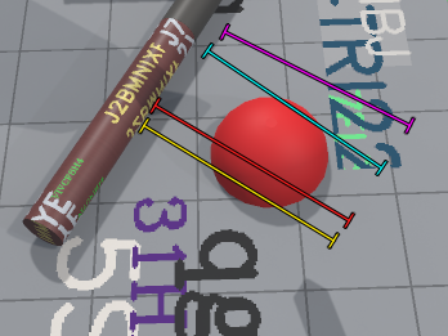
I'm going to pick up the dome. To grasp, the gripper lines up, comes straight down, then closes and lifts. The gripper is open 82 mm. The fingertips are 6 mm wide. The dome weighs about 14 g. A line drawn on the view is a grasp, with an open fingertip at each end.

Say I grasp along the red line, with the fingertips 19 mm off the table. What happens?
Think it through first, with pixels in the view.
Open fingertips: [155, 105] and [349, 220]
Way in: clear.
Between the pads: nothing. They close 1 mm short of it.
Answer: The fingers miss it, and close on air.
